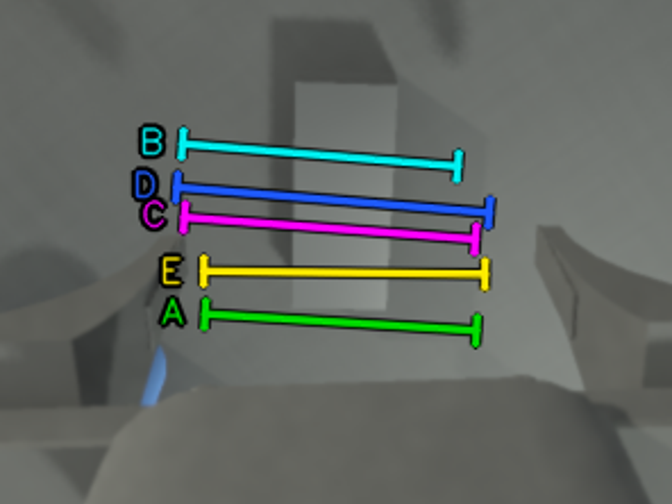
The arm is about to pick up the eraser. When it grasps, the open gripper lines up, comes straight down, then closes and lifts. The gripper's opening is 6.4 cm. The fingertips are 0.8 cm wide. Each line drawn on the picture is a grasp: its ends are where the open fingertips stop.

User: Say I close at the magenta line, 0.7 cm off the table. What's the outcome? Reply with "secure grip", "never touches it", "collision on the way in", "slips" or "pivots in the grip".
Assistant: secure grip
